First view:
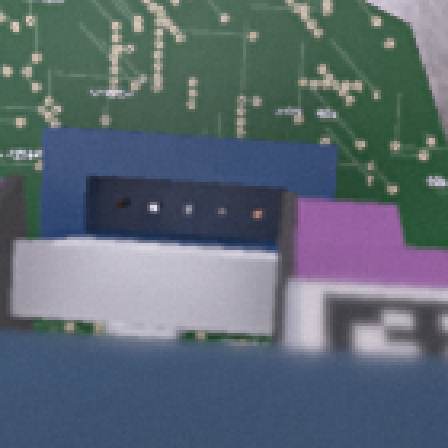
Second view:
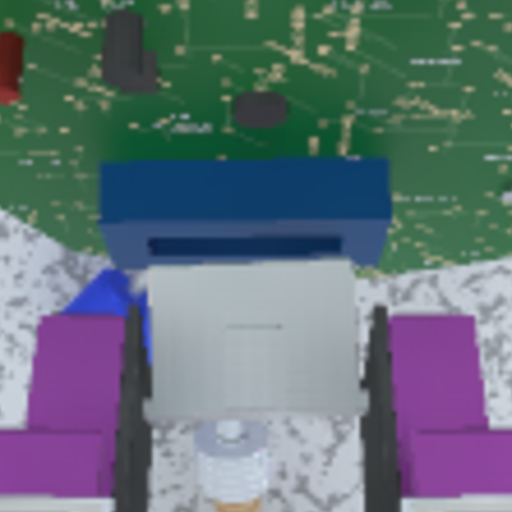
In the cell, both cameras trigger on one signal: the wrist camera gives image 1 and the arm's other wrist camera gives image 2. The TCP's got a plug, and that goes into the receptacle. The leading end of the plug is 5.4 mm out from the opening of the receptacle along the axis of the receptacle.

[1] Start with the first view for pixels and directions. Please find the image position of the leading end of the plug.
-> [173, 274]
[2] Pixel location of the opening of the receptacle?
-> [186, 210]
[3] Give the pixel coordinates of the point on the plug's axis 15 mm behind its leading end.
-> [148, 285]
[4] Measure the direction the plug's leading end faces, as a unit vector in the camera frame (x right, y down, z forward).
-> [0.03, -0.05, 1.00]
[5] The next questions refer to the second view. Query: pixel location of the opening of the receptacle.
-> [245, 246]
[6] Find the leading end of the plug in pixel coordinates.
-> [250, 268]
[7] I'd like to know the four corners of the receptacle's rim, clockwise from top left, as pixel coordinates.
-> [146, 238], [344, 235], [340, 254], [151, 257]
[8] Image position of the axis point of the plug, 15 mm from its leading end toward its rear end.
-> [256, 392]
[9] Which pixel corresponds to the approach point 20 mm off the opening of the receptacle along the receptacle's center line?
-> [247, 400]
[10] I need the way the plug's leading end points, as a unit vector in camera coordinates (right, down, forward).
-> [-0.04, -0.96, 0.27]
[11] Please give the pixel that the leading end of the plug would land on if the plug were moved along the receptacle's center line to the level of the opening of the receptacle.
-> [250, 226]
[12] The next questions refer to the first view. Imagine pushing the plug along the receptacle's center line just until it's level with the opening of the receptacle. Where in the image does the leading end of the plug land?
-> [179, 267]
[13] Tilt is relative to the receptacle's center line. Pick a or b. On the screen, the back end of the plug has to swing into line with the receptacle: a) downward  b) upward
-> a
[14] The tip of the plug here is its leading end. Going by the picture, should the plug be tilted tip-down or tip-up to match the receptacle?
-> tip-up
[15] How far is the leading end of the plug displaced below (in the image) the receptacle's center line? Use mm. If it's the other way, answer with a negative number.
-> 7
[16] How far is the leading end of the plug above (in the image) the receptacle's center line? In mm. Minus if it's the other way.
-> -7
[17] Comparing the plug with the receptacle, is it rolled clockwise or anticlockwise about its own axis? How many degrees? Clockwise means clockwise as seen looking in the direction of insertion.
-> 0°
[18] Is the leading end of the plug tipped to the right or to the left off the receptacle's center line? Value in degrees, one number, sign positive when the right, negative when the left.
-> 1
